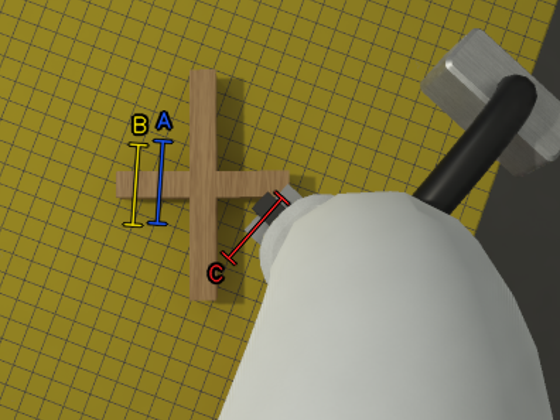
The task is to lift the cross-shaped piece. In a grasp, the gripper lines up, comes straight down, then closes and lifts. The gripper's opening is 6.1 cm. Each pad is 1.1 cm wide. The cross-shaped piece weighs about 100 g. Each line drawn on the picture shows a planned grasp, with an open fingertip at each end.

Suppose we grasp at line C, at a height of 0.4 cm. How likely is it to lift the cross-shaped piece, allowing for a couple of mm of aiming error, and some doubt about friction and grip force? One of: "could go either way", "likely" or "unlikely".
unlikely
